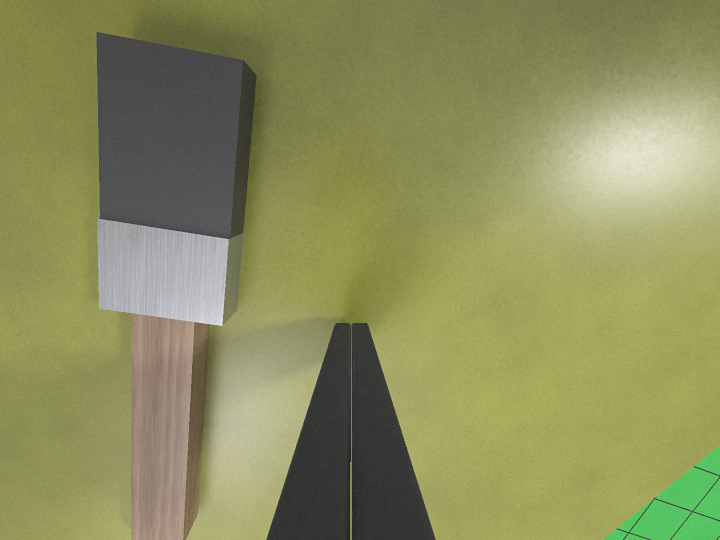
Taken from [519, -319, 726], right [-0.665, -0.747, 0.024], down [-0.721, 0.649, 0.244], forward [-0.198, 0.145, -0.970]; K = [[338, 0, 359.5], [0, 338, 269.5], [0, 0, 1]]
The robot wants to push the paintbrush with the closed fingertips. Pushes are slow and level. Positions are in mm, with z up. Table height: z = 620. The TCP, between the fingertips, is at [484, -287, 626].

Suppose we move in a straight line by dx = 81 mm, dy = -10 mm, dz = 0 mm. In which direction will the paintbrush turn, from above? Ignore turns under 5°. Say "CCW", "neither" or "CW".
CCW
